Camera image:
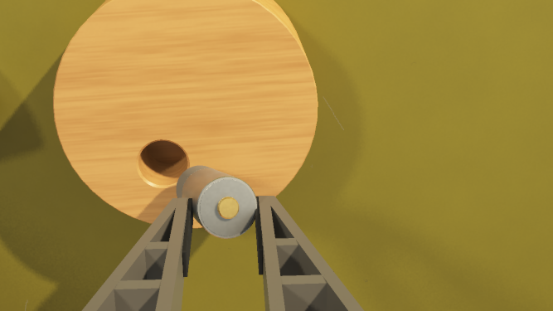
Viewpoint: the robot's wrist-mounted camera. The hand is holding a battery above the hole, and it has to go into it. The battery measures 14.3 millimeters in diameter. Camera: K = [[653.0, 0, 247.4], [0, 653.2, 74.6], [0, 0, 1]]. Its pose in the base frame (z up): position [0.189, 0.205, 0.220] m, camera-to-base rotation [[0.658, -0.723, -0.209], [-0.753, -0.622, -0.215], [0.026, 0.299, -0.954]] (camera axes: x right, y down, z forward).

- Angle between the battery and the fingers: 24.4°
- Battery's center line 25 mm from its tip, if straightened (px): (195, 232)
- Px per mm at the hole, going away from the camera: 2.9
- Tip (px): (199, 188)
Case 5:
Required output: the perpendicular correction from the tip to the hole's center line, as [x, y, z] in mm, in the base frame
[-4.5, 11.7, 0.0]
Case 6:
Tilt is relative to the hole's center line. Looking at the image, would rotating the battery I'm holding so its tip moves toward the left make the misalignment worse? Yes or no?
Yes
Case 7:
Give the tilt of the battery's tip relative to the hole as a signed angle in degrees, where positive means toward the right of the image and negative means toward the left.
-6.5°
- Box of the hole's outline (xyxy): [138, 141, 187, 186]
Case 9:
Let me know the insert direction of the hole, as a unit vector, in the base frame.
[0.00, 0.00, -1.00]
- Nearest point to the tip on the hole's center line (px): (160, 176)
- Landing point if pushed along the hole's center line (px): (200, 176)
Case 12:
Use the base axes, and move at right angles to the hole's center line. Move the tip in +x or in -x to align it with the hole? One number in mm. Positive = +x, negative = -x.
-5
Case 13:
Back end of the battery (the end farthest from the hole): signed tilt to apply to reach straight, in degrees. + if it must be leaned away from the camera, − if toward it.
23.6°
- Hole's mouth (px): (162, 164)
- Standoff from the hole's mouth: 9 mm
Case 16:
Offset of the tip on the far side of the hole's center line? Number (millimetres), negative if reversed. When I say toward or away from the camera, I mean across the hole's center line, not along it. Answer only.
+2
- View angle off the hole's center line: 25.8°
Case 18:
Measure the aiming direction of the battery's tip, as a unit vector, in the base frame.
[-0.40, -0.11, -0.91]
